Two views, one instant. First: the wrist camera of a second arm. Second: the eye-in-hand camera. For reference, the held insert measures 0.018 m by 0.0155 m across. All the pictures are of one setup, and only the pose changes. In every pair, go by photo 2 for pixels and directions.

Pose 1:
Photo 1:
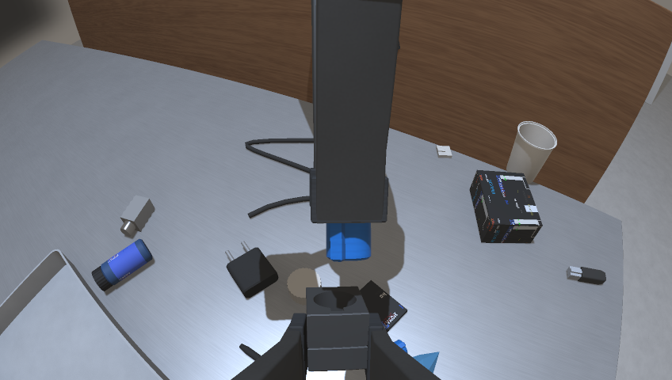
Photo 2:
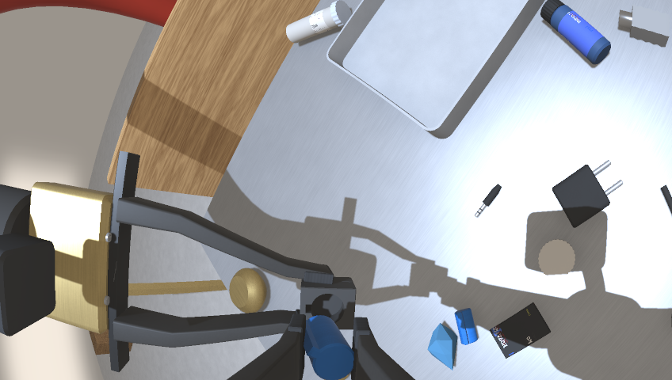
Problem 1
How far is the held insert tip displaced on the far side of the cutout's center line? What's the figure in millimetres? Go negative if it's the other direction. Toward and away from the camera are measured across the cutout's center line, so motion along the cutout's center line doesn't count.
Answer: 3.6
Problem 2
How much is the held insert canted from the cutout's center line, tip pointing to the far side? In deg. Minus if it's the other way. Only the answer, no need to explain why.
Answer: -1
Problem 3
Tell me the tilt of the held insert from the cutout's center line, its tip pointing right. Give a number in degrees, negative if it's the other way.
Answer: -9
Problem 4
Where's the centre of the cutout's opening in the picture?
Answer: [327, 309]
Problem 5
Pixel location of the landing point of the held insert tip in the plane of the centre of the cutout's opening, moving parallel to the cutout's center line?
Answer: [318, 317]

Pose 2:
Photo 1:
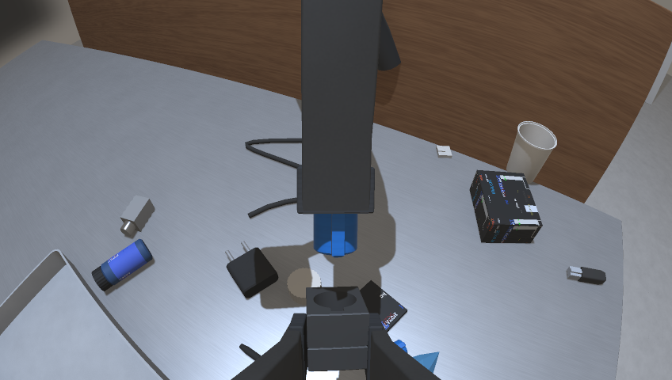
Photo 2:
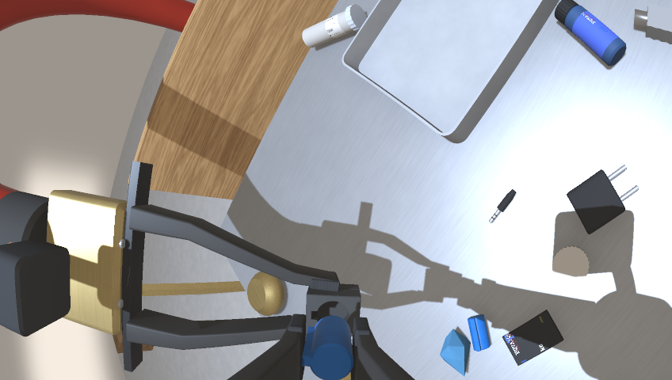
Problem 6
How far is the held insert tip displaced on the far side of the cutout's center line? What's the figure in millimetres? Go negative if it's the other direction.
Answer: 0.0
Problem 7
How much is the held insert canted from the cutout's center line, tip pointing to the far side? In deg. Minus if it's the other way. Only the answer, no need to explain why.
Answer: 0
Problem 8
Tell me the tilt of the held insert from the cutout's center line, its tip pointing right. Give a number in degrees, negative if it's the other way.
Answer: 0
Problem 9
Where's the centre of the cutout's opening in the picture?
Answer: [332, 316]
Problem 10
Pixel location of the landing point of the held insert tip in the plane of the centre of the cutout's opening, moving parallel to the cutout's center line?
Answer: [332, 316]

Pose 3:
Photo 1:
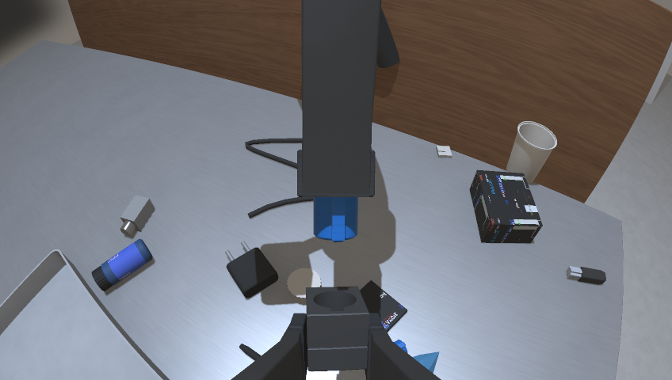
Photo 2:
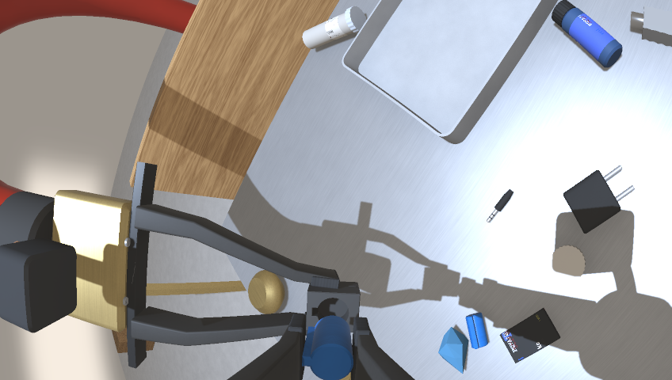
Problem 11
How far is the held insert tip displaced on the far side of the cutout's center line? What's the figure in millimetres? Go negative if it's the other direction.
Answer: 0.0
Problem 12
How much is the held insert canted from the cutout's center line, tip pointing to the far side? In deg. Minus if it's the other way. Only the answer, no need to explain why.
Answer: 0
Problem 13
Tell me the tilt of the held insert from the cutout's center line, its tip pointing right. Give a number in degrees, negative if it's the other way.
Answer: 0
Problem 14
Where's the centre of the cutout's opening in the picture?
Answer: [332, 312]
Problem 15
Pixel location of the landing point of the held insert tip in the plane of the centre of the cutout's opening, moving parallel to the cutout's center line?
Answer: [332, 312]

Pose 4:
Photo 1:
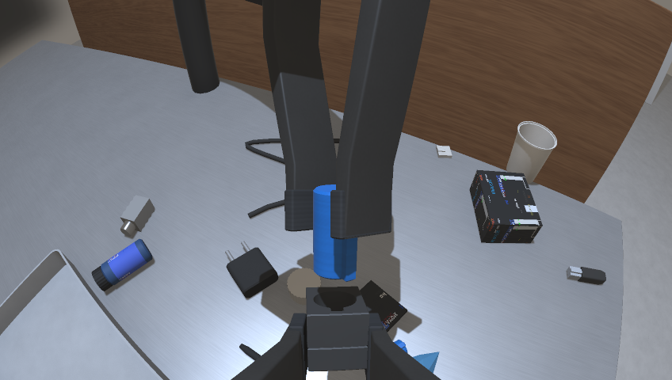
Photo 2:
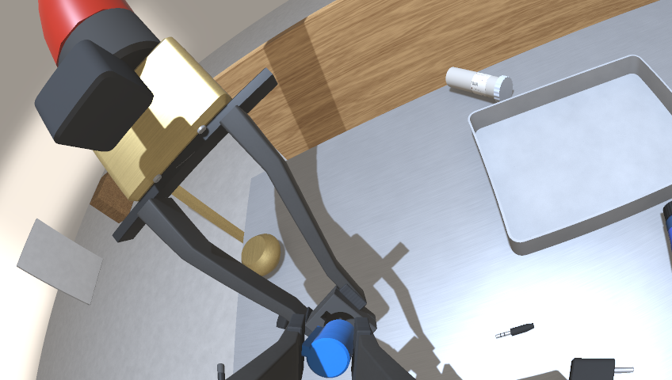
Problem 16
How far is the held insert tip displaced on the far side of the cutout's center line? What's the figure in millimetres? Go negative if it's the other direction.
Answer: -0.1
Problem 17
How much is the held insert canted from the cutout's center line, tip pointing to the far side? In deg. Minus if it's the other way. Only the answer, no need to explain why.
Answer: 3
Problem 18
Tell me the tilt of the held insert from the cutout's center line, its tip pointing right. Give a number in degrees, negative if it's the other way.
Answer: 5
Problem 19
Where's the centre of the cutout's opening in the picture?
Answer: [340, 328]
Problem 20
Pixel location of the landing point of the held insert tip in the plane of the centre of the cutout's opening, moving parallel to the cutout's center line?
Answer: [340, 327]

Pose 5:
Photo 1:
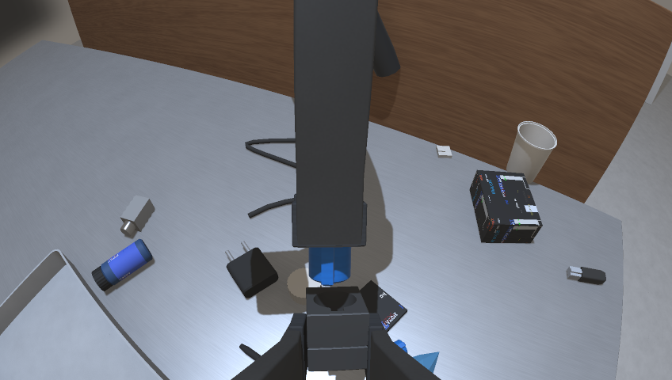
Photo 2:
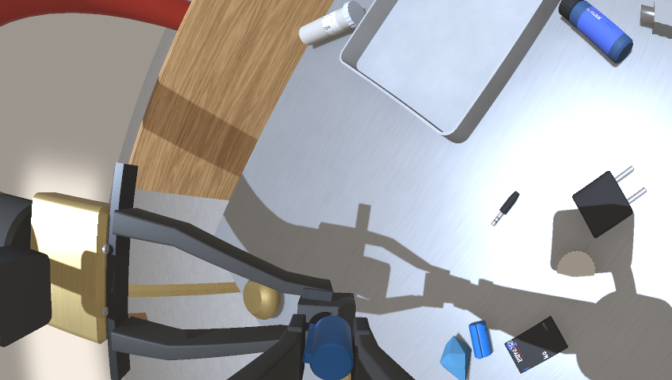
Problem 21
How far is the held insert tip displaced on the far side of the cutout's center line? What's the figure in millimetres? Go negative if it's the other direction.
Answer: -1.7
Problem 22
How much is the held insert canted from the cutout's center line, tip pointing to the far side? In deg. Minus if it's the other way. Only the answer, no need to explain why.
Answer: 0
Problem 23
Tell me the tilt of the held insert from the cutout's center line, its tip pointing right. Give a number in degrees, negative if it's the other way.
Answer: 0
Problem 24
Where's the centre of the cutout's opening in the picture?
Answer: [325, 328]
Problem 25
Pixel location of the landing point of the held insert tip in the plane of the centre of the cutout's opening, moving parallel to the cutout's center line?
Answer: [332, 324]
